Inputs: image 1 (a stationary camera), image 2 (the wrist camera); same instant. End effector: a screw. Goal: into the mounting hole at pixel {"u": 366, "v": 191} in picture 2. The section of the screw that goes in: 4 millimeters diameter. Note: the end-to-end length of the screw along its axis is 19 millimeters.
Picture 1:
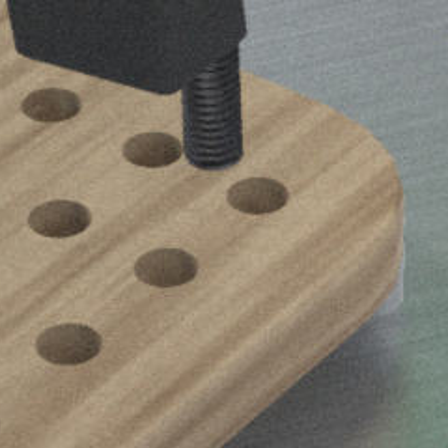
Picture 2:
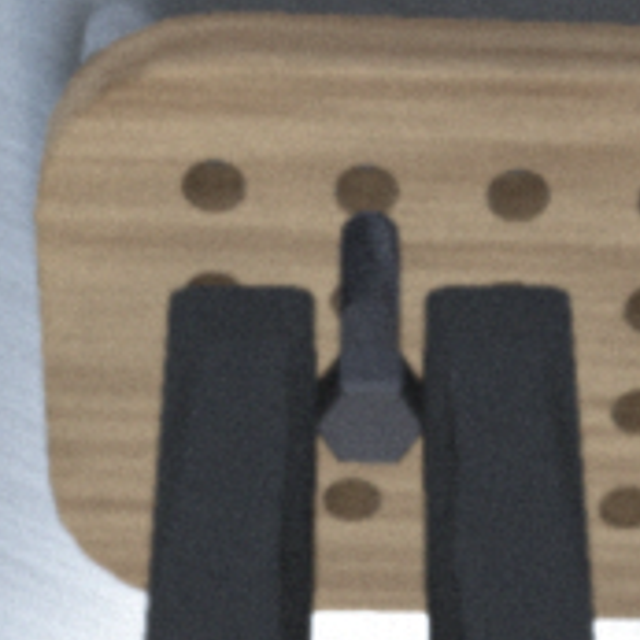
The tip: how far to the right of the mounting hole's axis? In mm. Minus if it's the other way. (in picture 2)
0.2
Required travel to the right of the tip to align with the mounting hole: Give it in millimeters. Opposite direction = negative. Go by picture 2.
-0.2
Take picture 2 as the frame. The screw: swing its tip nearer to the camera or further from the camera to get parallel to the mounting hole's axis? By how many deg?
0°
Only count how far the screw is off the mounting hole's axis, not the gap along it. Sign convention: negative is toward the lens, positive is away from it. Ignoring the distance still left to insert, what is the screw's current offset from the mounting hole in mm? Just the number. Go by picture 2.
-4.7
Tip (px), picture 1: (213, 155)
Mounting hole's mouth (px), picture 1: (166, 267)
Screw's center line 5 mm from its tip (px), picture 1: (210, 91)
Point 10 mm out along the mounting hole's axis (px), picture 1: (159, 147)
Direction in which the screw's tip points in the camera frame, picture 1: [-0.04, 0.71, 0.71]
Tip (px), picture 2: (369, 233)
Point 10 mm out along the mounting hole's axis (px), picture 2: (366, 278)
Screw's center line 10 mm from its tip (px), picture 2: (369, 329)
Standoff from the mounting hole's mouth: 11.4 mm
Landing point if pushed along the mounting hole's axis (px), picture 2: (369, 134)
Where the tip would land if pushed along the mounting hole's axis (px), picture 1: (219, 292)
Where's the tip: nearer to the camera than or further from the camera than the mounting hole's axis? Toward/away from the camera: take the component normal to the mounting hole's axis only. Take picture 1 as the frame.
Nearer
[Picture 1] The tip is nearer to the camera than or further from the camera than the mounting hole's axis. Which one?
Nearer
